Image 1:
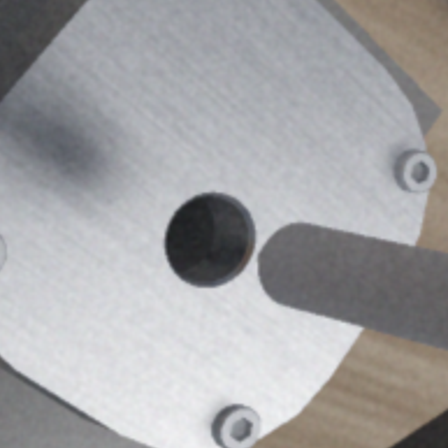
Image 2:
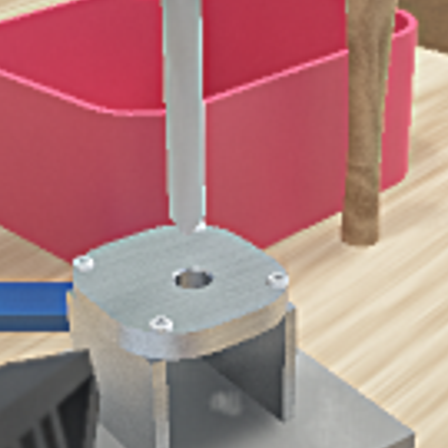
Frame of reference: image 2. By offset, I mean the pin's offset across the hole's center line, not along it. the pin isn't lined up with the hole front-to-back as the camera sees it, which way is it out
forward, toward the camera
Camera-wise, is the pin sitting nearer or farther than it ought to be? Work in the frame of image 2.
nearer
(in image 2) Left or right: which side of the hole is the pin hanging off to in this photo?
left
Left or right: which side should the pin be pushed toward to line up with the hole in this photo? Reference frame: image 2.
right
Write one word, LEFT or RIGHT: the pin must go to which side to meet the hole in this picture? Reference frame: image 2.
RIGHT
